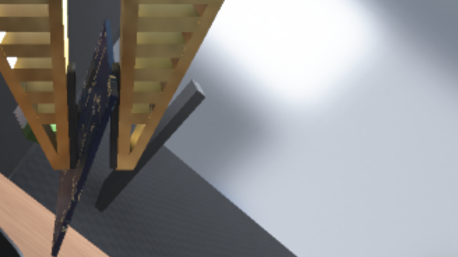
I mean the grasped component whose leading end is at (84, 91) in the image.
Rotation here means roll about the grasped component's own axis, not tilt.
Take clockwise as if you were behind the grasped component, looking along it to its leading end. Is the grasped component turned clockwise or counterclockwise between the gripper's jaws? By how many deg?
18° clockwise

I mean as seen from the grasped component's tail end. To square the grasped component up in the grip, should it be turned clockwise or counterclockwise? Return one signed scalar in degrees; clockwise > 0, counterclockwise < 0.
-18
